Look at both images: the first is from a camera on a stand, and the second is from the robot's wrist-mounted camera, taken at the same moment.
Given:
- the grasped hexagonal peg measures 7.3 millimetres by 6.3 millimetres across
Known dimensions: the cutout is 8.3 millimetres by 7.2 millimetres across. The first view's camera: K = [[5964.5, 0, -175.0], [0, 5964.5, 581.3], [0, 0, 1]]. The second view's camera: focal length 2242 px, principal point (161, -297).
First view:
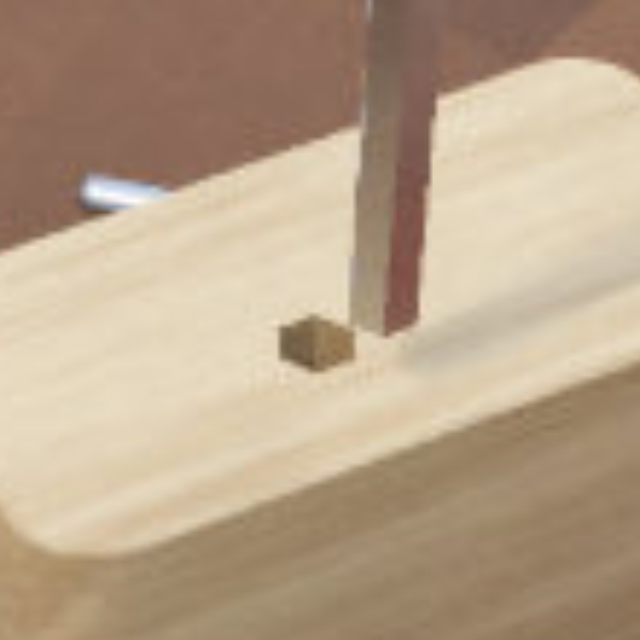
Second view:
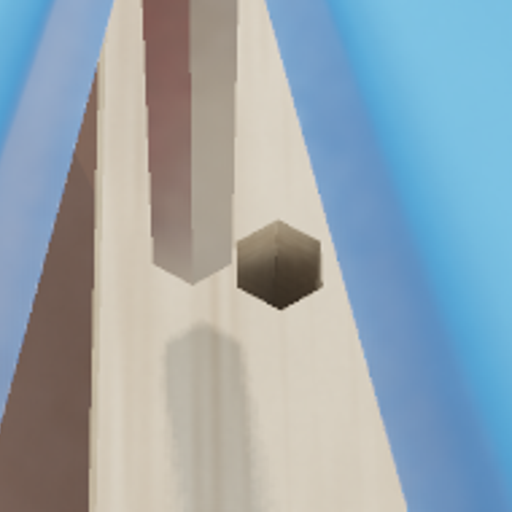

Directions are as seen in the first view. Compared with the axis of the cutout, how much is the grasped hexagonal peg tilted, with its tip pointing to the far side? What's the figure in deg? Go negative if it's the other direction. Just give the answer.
0
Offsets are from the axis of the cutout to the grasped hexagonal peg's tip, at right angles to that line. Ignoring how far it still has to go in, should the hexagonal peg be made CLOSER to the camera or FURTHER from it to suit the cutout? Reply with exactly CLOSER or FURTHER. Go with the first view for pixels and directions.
FURTHER
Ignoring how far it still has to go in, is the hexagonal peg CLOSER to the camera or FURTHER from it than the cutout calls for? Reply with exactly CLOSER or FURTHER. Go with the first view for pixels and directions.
CLOSER
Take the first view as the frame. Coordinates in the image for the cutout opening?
(316, 343)
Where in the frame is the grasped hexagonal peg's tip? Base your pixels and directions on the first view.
(382, 312)
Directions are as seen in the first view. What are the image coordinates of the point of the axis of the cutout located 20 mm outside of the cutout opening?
(325, 184)
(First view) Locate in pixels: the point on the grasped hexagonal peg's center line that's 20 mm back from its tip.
(395, 148)
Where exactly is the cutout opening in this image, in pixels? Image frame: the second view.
(279, 264)
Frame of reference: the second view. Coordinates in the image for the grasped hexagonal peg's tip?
(192, 243)
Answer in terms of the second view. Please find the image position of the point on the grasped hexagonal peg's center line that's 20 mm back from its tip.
(191, 125)
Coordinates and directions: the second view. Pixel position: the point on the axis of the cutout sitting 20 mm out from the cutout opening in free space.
(286, 151)
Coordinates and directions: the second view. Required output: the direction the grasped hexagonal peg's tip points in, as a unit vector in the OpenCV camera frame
[0.01, 0.62, 0.78]
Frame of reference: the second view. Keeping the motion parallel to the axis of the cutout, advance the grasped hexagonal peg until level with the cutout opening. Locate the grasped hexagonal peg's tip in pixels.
(192, 291)
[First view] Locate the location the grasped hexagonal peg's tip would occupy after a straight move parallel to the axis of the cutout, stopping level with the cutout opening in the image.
(377, 383)
